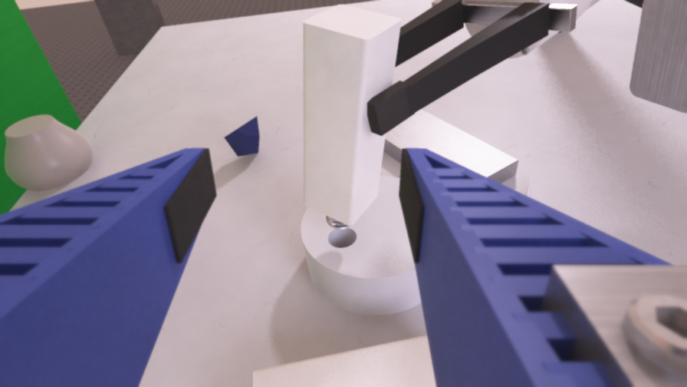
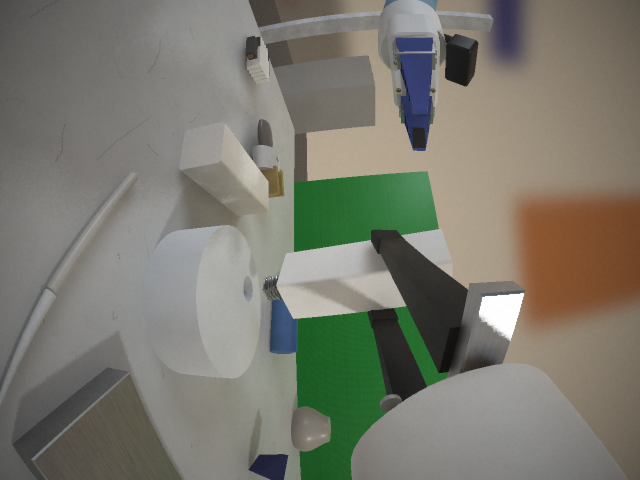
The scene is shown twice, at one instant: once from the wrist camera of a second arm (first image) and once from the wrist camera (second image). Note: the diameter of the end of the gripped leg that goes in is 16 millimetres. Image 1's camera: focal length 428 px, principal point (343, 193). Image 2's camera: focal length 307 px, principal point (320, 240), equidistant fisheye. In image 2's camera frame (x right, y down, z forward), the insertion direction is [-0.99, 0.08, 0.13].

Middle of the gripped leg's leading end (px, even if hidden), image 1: (339, 220)
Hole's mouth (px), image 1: (342, 237)
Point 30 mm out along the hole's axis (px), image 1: (336, 198)
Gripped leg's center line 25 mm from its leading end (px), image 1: (341, 187)
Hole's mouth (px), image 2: (248, 288)
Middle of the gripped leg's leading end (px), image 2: (267, 288)
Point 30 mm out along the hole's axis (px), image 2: (292, 286)
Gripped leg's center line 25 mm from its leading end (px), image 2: (303, 284)
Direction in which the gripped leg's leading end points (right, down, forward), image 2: [-0.95, 0.16, 0.26]
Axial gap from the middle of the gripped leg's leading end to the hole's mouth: 13.4 mm
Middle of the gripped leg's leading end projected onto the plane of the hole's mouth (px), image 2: (248, 289)
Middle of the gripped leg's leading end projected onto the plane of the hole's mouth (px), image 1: (341, 237)
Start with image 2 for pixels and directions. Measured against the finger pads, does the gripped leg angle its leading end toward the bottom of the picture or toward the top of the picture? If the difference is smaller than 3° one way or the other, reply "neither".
Down
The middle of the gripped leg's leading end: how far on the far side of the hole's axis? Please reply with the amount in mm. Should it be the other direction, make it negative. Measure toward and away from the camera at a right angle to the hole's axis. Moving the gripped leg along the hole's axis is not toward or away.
0.1
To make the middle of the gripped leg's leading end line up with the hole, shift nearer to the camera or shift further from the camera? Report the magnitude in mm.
0.1 mm nearer
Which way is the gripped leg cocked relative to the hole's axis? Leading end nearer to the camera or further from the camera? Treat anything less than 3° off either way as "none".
Further
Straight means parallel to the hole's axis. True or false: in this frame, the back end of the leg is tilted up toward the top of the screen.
True
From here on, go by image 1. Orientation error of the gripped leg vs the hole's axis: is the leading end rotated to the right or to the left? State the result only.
Left
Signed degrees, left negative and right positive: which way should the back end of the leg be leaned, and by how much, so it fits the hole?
-8.5°
